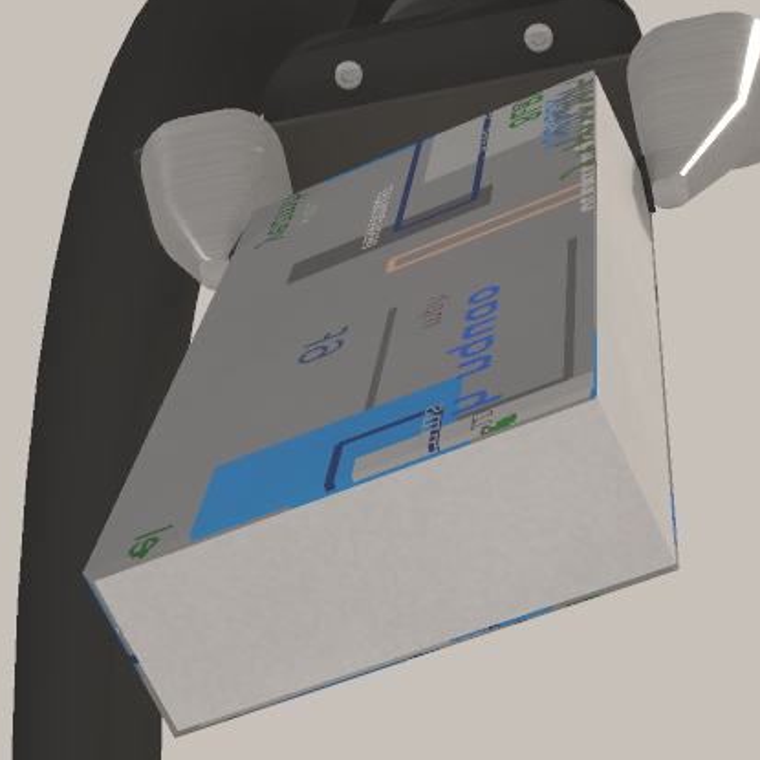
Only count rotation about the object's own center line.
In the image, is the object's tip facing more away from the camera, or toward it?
toward
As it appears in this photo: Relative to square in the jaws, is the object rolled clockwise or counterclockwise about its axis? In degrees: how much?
13 degrees counterclockwise
